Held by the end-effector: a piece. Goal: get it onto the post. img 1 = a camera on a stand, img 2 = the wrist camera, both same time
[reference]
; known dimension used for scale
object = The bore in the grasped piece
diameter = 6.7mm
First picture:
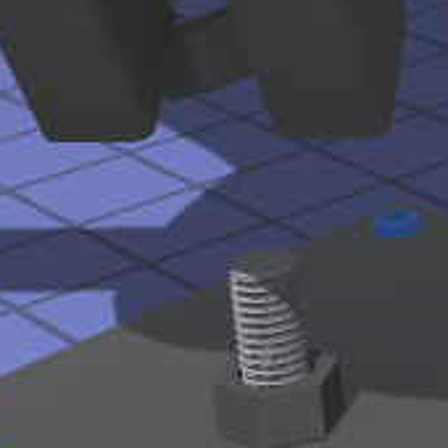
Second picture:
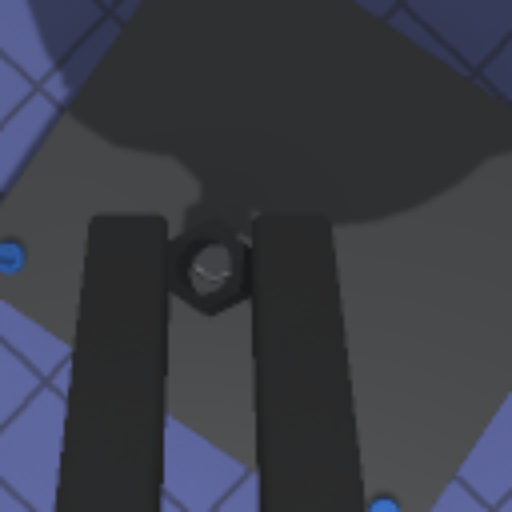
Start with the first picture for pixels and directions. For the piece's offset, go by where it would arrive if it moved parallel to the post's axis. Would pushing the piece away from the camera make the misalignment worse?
No

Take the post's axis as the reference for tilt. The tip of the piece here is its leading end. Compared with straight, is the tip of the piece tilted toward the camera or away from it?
The tip is tilted 12.3° toward the camera.

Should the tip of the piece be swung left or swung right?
It should be swung left.

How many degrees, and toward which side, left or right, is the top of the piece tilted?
14.8 degrees, left

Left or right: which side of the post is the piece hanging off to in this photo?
left

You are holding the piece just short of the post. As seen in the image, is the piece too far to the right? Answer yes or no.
No
